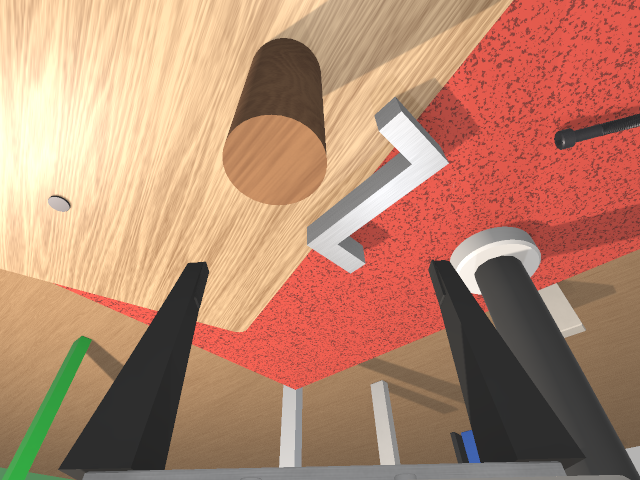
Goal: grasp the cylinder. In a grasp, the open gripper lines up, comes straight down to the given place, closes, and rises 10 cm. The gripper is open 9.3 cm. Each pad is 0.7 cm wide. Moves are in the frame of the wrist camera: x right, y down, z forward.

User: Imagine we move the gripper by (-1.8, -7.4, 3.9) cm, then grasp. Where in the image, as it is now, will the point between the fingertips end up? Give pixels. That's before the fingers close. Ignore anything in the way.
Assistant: (286, 120)

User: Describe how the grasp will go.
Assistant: It's held firmly, and lifts cleanly.
